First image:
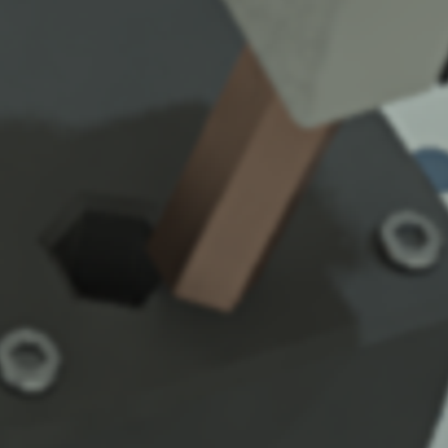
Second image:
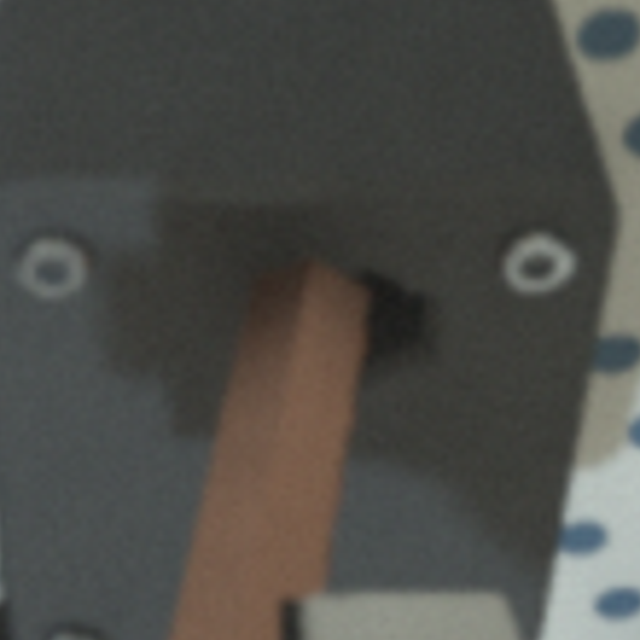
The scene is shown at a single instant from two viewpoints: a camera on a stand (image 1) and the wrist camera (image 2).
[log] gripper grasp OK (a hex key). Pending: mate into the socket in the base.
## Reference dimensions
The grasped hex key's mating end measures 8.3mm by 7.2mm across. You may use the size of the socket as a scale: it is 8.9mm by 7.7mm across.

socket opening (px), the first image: (114, 249)
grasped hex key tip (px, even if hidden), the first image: (199, 268)
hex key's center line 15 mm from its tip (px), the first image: (273, 124)
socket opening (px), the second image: (365, 330)
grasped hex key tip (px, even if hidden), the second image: (310, 302)
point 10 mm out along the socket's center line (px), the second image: (381, 444)
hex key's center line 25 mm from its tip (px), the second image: (249, 617)
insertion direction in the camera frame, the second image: [0.00, -0.61, 0.79]
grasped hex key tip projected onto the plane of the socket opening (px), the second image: (308, 277)
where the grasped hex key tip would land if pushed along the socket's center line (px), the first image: (194, 287)
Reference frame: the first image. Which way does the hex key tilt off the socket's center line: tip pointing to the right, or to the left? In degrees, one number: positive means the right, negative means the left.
-10
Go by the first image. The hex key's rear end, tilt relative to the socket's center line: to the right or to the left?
right
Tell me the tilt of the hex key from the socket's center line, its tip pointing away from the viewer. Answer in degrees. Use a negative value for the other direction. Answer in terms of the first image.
-7
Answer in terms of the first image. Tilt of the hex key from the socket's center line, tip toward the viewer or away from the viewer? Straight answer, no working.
toward
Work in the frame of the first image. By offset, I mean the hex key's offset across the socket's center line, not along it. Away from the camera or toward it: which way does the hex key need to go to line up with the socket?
away
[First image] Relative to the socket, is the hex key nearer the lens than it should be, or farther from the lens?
Nearer
